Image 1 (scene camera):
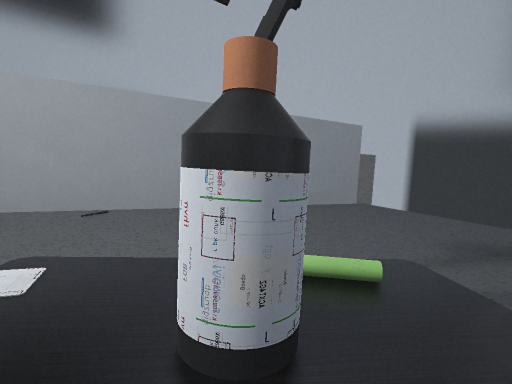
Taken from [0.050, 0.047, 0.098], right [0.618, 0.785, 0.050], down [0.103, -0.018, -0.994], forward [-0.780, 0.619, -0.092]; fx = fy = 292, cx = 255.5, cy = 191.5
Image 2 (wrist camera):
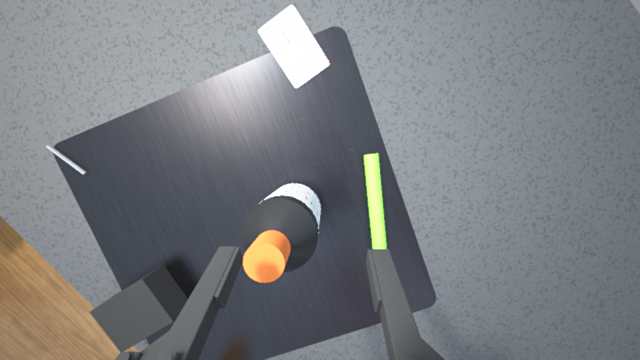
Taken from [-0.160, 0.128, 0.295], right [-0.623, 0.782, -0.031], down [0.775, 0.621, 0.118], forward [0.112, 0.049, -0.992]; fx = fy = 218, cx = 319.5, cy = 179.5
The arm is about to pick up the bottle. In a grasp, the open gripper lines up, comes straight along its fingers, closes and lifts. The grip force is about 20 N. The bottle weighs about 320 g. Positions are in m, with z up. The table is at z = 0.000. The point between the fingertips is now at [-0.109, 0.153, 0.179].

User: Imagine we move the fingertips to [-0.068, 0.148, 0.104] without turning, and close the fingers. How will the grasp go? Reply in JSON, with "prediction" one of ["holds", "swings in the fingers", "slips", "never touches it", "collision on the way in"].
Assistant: {"prediction": "holds"}

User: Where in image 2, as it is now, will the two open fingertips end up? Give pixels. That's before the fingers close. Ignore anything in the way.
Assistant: [243, 245] and [318, 247]
